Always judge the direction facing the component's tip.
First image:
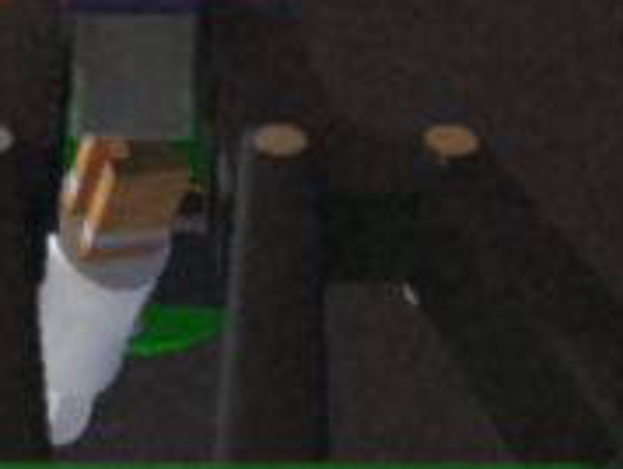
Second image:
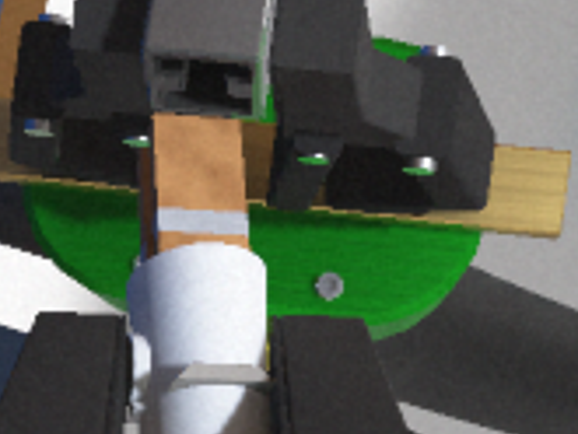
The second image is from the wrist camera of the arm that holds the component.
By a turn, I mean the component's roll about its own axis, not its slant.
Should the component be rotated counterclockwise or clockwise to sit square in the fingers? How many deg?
clockwise, 13°

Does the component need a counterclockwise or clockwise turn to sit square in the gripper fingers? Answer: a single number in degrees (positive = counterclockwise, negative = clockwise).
-13
